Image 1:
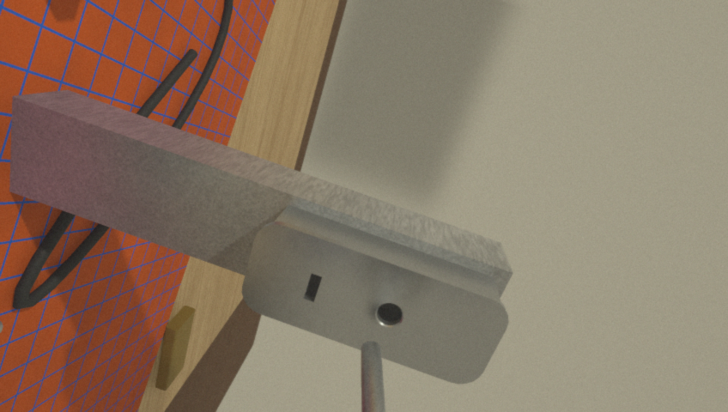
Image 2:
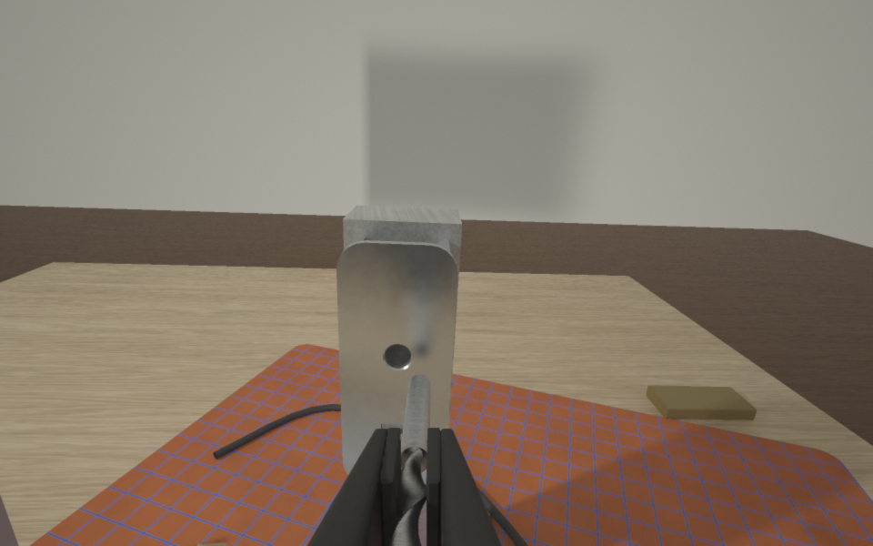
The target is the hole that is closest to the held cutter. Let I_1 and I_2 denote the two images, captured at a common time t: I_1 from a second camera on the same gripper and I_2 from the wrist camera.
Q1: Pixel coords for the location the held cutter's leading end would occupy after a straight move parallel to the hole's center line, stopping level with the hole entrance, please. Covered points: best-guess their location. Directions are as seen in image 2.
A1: (420, 366)

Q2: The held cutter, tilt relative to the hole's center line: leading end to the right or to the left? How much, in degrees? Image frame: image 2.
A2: Right, 1°

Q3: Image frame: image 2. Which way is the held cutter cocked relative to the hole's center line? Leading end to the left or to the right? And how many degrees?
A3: Right, 1°

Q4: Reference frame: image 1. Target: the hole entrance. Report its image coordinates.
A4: (389, 315)

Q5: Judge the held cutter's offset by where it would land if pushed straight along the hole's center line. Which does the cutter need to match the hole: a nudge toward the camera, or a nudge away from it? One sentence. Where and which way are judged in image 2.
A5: It needs a nudge toward the camera.

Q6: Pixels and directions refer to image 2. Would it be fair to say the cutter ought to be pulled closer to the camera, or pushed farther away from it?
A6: pulled

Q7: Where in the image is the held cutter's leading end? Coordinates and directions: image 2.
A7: (419, 383)

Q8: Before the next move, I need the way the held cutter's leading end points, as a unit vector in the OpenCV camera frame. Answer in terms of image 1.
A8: [-0.01, -0.36, 0.93]

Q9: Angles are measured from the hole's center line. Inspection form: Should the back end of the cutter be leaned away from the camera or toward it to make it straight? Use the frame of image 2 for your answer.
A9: The back end should be leaned 8° away from the camera.

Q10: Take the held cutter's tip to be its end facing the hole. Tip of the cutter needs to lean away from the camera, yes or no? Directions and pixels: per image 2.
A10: No

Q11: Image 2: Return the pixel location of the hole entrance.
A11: (397, 357)

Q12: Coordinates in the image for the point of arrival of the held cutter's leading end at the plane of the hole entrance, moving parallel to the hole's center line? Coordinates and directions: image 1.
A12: (374, 329)

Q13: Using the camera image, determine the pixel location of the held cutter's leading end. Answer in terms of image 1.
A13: (370, 347)

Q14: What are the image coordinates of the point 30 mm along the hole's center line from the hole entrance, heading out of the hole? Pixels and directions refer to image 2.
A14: (387, 424)

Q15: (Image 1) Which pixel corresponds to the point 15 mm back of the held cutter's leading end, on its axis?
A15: (372, 387)

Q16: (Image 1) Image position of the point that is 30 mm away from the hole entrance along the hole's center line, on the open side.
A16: (380, 386)

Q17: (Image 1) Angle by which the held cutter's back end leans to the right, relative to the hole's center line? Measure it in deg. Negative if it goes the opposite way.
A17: 8

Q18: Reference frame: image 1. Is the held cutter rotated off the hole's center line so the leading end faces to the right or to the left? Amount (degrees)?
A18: Left, 8°
